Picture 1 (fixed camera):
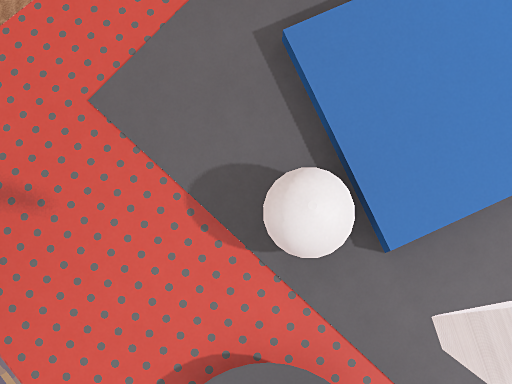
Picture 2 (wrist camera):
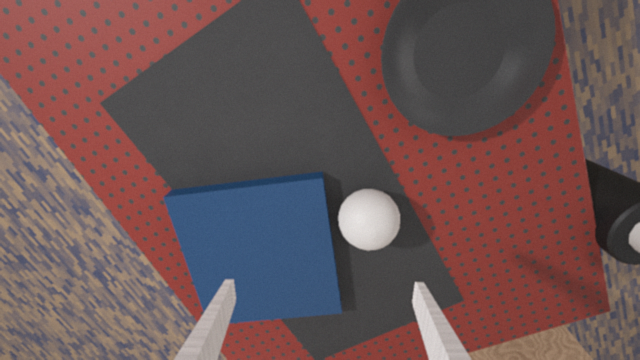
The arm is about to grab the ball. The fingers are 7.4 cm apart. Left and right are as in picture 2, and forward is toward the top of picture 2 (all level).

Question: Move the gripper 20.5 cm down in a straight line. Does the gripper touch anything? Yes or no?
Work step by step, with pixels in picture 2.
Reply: Path of the gripper's tip: [323, 290] to [325, 147]
Height above the table: 23.7 cm to 3.3 cm
Nothing is in the way.
Answer: No
